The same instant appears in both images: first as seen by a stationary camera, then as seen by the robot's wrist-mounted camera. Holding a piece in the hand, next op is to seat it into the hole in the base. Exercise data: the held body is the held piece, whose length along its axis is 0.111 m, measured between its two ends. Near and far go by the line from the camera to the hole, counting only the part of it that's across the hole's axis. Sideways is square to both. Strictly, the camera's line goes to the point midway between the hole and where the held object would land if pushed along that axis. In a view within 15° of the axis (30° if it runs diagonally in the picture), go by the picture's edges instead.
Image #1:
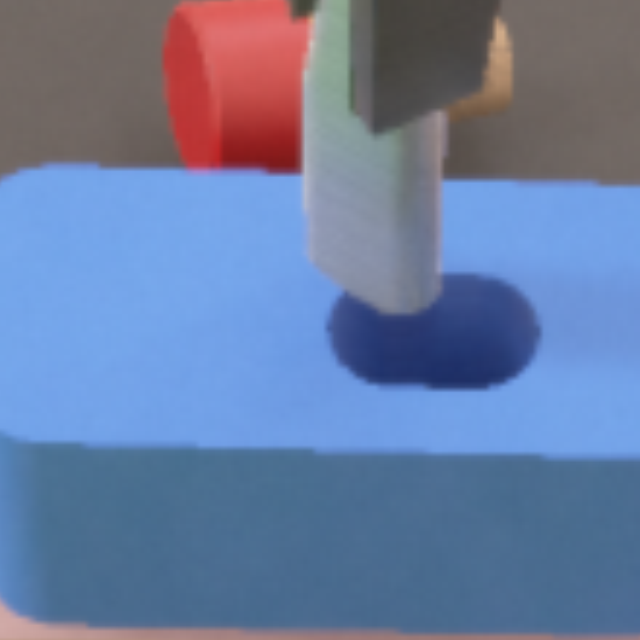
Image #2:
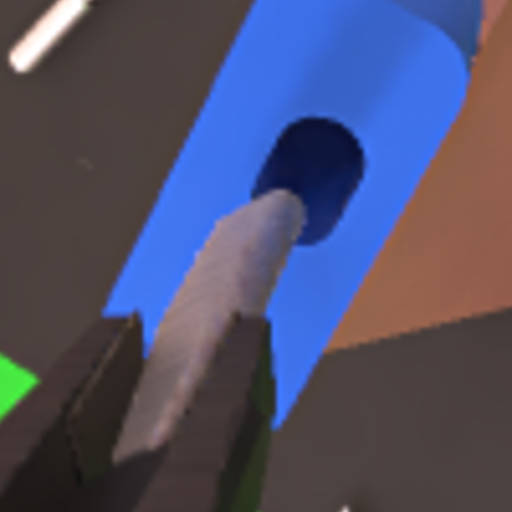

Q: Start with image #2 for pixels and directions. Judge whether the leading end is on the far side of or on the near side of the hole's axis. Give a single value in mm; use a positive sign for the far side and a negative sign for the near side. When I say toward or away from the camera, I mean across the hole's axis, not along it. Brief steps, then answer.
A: Image #2: leading end at x=264, y=213, hole at x=307, y=182
Image #1: leading end at x=372, y=285, hole at x=434, y=330
Let g be the gap along the axis, d the offset away from image #2's camera, and s the offset to the right in image #2
s ≈ -3.5 mm
In image #2 it looks 6.6 mm out along the axis: 0.38 g + 0.92 d + 0.02 s = 6.6
In image #1 it looks 4.3 mm out along the axis: 0.48 g - 0.03 d - 0.87 s = 4.3
Solving: g = 3.0 mm, d = 6.0 mm
=> 6.0
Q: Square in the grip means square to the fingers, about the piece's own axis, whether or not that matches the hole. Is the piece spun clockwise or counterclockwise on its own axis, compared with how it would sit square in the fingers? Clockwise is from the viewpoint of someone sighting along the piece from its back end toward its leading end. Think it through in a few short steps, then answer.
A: Across its leading end, its midline runs from x=256, y=202 to x=272, y=225
Square in the fingers, that would run from x=263, y=200 to x=265, y=226
So it's rolled about 29° counterclockwise
=> Counterclockwise
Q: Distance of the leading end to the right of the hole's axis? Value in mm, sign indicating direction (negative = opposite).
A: -3.5
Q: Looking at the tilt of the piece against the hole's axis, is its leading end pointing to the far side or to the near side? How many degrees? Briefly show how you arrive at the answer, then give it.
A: If it were straight, the piece would be seen about 24° from end-on
It's seen about 24° from end-on
Its back end leans 24 - 24 = 0°
=> 0°
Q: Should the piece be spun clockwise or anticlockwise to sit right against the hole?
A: anticlockwise
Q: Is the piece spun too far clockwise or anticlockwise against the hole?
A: clockwise
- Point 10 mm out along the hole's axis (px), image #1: x=435, y=281
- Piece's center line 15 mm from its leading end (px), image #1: x=372, y=209
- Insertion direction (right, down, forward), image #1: [-0.21, 0.46, 0.86]
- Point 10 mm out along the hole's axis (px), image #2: x=295, y=207
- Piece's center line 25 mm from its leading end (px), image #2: x=228, y=284
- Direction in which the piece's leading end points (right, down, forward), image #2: [0.01, -0.45, 0.89]
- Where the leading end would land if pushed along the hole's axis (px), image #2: x=268, y=206
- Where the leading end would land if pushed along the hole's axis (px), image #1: x=372, y=299
